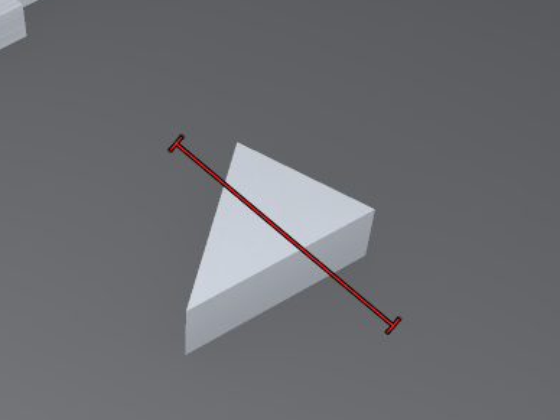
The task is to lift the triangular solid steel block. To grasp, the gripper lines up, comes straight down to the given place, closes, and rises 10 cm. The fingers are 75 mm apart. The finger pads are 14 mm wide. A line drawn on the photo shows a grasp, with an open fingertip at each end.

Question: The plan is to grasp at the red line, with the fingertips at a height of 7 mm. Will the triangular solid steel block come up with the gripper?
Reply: Yes
